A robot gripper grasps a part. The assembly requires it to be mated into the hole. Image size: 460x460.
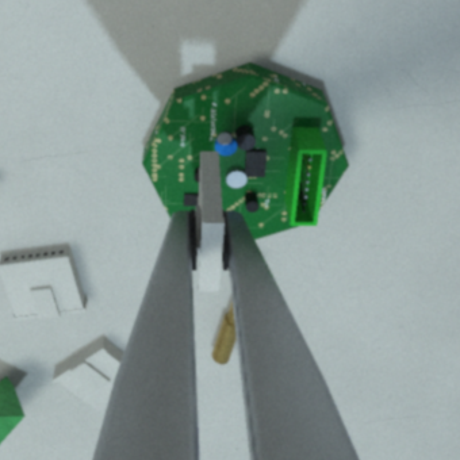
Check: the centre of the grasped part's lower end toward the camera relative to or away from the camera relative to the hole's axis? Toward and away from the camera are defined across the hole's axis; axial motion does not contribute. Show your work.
Leading end at (207, 182), hole at (308, 189)
Gap along the axis ≈ 1.9 mm
Pushed straight in, it lands at (207, 179)
Its miss has a component of 25.9 px toward the camera
Scale that way ≈ 2.48 px/mm
Offset = 25.9 / 2.48 = 10.4 mm
Final answer: toward
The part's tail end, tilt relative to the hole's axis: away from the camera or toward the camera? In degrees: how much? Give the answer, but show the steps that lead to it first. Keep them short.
If it were straight, the part would be seen about 39° from end-on
It's seen about 45° from end-on
Its tail end leans 45 - 39 = 6° away from the camera, so its leading end points toward the camera
Final answer: 6° away
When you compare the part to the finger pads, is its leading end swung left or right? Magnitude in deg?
1° right
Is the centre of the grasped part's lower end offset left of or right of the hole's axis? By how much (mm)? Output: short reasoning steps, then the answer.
Leading end at (207, 182), hole at (308, 189)
Gap along the axis ≈ 1.9 mm
Pushed straight in, it lands at (207, 179)
Its miss has a component of 97.4 px left
Scale that way ≈ 3.1 px/mm
Offset = 97.4 / 3.1 = 31.4 mm
Final answer: 31.4 mm left
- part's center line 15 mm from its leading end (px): (209, 219)
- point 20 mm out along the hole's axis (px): (320, 233)
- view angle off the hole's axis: 41°
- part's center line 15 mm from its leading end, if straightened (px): (209, 215)
